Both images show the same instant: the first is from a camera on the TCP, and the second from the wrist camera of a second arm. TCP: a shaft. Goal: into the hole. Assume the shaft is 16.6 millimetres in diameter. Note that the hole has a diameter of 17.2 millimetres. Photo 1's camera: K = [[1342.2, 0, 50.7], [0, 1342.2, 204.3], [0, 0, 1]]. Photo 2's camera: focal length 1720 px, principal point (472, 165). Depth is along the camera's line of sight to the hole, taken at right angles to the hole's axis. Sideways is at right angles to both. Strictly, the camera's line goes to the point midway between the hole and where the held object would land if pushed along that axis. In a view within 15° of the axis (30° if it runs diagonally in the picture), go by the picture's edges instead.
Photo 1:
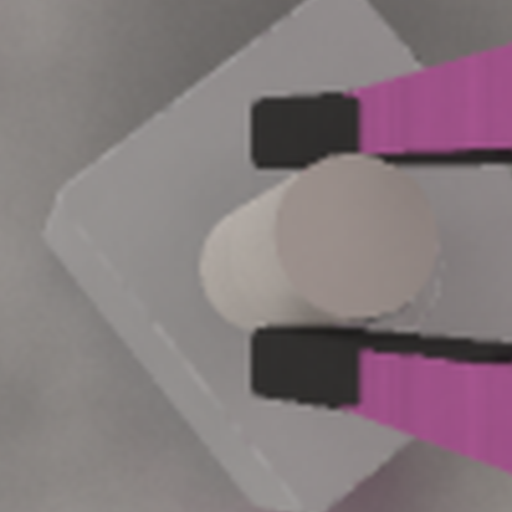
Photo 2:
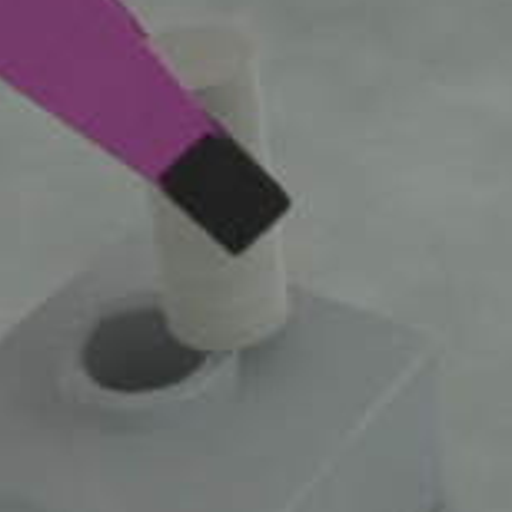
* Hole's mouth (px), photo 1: (352, 259)
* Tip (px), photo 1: (263, 268)
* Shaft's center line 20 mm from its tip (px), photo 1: (303, 254)
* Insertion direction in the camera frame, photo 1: [-0.07, 0.18, 0.98]
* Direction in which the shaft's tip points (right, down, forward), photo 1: [-0.07, 0.13, 0.99]
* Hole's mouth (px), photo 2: (145, 345)
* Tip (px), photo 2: (227, 312)
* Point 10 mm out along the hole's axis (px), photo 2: (135, 288)
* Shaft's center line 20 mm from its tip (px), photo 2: (208, 192)
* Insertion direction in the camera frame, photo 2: [0.02, 0.81, 0.58]
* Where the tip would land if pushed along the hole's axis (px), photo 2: (228, 316)
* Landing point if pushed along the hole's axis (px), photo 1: (262, 269)

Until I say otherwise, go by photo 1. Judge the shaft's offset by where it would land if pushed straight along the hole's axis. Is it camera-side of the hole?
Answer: Yes.

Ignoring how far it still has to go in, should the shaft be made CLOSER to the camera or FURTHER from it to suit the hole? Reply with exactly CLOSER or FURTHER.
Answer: FURTHER

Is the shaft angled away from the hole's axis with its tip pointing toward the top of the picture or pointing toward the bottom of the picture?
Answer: Up

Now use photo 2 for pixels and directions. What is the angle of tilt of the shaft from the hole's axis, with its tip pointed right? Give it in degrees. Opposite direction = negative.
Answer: +1
